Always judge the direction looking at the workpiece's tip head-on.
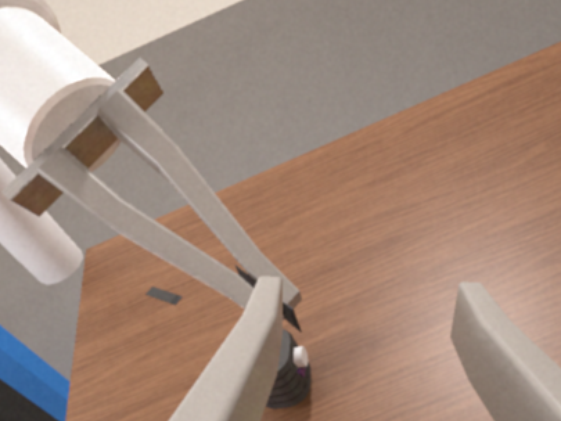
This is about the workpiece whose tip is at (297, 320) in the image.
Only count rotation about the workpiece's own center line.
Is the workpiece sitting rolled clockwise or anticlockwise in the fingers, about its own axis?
clockwise
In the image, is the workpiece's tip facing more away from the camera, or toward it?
toward
